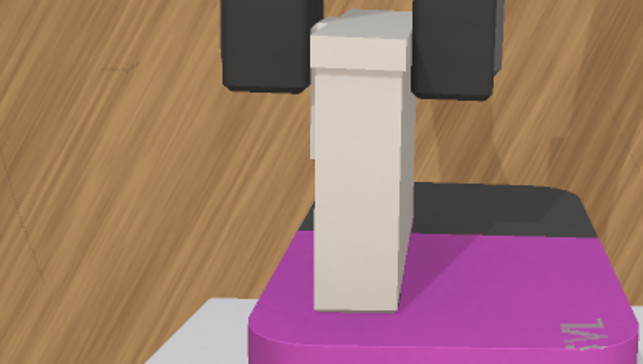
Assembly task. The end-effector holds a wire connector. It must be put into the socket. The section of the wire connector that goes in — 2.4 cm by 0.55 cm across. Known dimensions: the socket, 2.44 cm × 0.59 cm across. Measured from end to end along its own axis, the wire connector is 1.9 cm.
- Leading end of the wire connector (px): (370, 260)
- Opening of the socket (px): (371, 253)
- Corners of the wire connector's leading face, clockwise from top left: (350, 219), (412, 220), (396, 314), (313, 313)
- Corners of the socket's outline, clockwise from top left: (350, 213), (414, 215), (399, 305), (313, 304)
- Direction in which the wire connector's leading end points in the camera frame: [-0.05, 0.98, 0.20]
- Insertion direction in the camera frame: [-0.05, 0.98, 0.20]
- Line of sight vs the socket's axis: 73 degrees

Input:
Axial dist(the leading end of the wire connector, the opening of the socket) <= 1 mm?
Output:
Yes
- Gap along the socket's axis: 0.2 mm

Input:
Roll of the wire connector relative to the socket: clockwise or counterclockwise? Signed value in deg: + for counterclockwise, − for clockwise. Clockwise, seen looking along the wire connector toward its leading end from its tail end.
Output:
0

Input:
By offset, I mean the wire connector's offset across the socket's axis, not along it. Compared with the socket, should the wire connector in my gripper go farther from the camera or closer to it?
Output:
It should go farther from the camera.

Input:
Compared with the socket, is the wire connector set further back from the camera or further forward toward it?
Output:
Further forward
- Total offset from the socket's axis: 2.4 mm
